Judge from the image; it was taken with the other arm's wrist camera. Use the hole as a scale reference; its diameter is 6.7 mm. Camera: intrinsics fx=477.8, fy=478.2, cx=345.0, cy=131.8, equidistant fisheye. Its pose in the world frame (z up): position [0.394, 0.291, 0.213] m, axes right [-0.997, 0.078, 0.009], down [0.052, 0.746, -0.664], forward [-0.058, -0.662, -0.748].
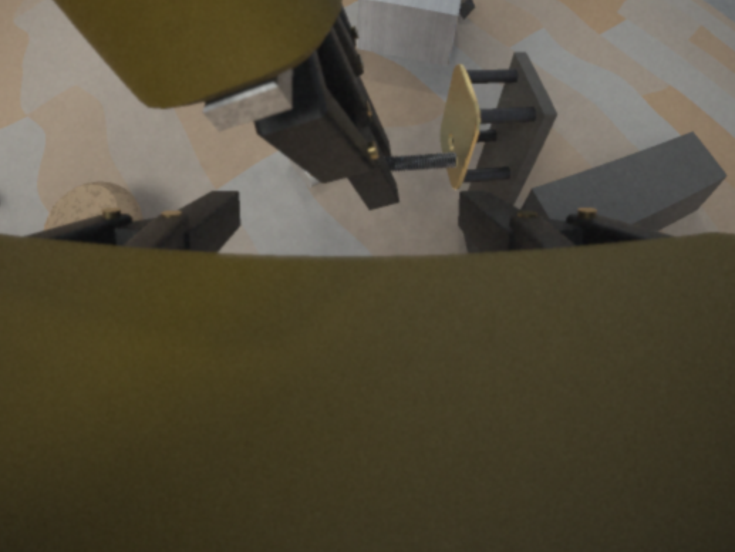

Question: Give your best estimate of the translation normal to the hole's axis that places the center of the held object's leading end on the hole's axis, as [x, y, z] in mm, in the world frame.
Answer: [0.0, -8.3, 0.2]
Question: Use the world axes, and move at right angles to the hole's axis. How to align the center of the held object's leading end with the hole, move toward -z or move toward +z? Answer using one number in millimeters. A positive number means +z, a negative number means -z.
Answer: 0
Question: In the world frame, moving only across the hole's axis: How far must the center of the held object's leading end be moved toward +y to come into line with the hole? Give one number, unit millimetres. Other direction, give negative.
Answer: -8
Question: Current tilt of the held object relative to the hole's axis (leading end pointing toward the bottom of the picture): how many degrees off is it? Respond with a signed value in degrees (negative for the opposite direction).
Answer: 0.0
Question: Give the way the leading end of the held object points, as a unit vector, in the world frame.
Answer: [-1.00, 0.00, 0.00]
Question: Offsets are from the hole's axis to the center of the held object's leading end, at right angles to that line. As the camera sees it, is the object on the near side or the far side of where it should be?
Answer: the near side
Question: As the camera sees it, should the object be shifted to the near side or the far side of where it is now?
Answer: the far side
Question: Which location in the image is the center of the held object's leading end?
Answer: [455, 159]
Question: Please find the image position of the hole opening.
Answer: [450, 142]
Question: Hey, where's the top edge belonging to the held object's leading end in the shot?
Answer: [454, 151]
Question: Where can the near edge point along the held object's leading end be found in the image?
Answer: [457, 159]
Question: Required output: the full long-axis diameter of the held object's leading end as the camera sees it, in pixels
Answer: 16
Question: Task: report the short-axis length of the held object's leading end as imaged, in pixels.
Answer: 4
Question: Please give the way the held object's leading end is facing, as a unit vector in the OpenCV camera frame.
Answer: [1.00, -0.05, 0.06]
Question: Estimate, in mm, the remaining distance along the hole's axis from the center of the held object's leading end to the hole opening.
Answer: 0 mm
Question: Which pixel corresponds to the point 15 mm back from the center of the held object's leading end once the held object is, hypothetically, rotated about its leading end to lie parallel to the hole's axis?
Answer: [415, 162]
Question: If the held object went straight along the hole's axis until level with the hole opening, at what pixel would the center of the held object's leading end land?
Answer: [455, 159]
